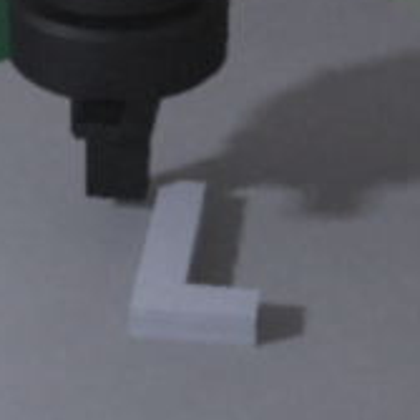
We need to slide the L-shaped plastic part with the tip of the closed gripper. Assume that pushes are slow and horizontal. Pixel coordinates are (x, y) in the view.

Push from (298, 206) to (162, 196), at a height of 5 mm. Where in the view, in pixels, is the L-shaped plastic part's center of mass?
(180, 268)

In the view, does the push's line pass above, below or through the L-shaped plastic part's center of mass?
Above it

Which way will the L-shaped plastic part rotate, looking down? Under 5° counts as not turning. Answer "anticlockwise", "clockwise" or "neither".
anticlockwise
